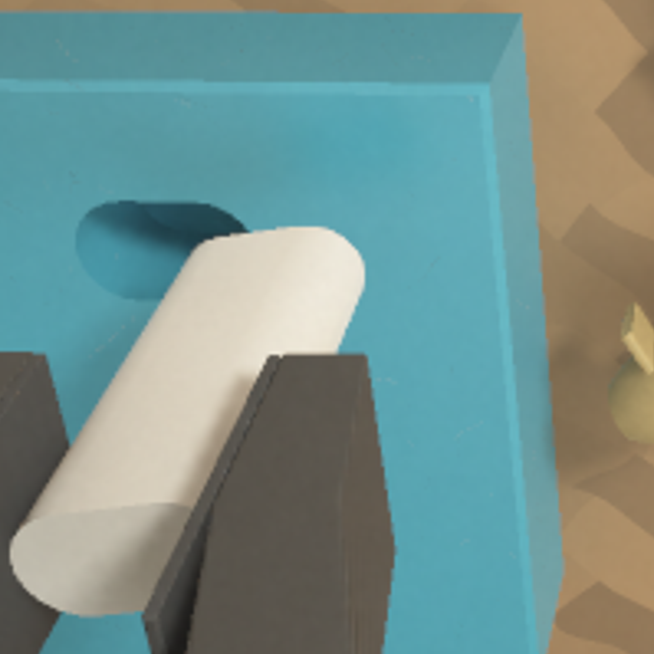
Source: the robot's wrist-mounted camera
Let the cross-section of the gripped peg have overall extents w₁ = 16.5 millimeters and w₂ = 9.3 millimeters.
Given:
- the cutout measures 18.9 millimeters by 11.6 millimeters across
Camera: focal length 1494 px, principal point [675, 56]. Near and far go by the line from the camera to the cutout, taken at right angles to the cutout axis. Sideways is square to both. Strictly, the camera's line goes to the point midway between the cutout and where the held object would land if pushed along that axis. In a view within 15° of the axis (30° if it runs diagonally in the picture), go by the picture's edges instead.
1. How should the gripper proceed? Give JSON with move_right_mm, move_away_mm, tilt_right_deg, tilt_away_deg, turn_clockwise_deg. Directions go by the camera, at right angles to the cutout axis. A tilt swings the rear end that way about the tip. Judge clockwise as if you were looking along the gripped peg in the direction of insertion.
{"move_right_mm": -9.5, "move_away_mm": 14.7, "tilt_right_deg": -2, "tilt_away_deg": -1, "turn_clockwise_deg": 9}

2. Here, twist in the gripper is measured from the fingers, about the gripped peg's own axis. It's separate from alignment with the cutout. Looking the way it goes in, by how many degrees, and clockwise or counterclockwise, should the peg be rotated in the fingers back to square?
It should be rotated 9° clockwise back to square.

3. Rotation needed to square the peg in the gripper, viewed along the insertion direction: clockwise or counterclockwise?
Clockwise
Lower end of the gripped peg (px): [274, 275]
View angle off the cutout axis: 39°
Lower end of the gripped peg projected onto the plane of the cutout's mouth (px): [319, 201]
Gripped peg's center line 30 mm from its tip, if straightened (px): [137, 501]
